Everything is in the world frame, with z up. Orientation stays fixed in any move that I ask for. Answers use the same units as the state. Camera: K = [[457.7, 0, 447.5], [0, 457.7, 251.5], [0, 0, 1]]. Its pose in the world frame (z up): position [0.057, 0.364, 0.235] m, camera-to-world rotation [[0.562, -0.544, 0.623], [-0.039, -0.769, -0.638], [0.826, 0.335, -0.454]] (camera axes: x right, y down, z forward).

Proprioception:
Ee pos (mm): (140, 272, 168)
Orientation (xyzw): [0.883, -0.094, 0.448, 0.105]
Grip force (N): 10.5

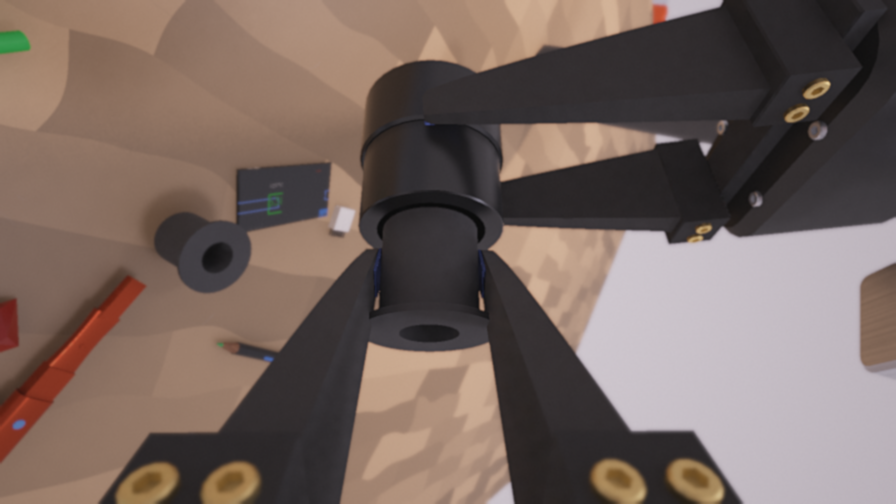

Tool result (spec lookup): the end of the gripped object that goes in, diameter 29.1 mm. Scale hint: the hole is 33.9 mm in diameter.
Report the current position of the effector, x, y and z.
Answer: (140, 272, 168)
